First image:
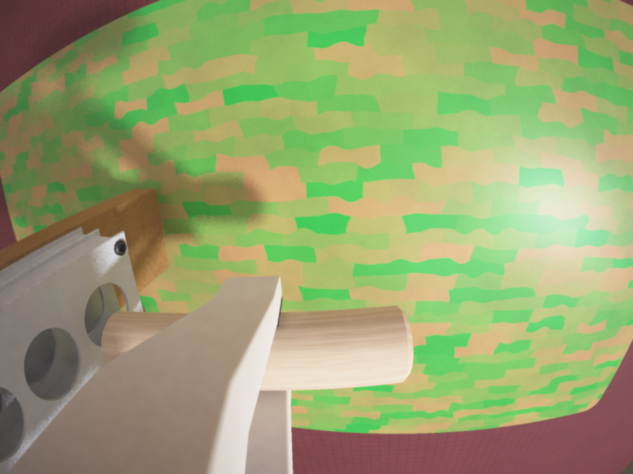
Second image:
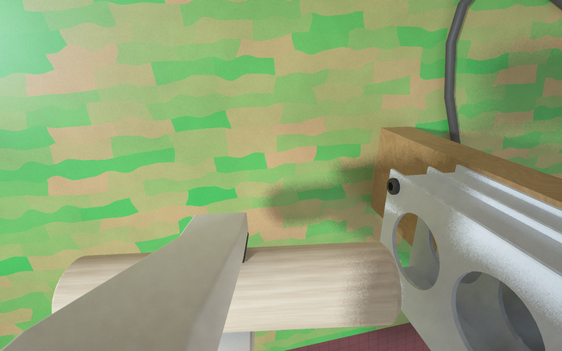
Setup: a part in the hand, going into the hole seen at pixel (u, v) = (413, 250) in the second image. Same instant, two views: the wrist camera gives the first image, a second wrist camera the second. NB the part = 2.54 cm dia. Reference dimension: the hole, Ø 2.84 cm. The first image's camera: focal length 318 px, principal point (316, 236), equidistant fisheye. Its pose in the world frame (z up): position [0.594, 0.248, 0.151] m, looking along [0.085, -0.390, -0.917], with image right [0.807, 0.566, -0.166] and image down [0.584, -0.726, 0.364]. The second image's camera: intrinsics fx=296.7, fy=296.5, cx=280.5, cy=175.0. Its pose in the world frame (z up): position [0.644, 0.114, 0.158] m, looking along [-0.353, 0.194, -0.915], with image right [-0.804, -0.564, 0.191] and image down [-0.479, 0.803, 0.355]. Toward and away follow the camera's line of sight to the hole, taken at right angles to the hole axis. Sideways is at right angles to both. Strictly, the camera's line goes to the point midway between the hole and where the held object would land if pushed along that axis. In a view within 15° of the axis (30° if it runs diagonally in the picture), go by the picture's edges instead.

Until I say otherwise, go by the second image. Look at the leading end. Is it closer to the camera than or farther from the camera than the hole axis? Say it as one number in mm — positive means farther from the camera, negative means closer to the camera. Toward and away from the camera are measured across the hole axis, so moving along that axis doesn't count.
-10
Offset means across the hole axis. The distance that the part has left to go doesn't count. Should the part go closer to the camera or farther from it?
Farther
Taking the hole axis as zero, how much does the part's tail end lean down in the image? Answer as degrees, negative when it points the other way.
-4
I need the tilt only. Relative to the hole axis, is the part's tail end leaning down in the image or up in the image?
up
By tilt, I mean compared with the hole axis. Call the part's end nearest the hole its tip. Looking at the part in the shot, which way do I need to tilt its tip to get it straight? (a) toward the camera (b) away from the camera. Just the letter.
b
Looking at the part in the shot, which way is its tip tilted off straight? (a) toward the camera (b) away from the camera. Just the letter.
a
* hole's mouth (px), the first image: (108, 315)
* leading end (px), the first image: (118, 344)
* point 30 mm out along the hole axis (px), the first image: (161, 329)
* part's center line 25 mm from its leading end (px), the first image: (175, 349)
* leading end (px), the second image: (388, 280)
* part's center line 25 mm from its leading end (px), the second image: (311, 284)
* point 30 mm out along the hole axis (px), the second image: (337, 259)
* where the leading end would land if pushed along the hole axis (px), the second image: (437, 273)
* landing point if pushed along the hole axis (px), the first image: (88, 333)
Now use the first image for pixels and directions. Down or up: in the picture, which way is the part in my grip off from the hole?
down
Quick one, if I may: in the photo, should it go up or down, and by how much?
Up, 10 mm
